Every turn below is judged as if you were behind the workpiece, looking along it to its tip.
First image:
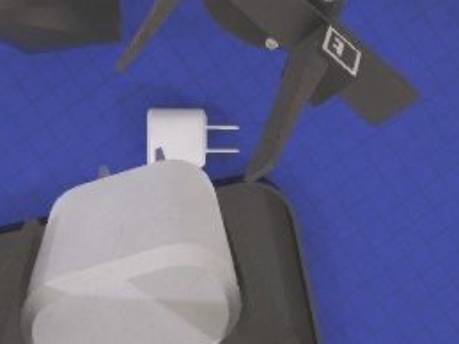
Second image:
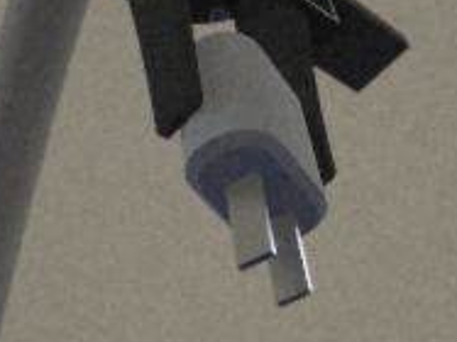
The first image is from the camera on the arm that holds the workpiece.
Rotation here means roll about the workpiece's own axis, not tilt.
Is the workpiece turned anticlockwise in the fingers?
Yes
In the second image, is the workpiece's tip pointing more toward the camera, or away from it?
Toward
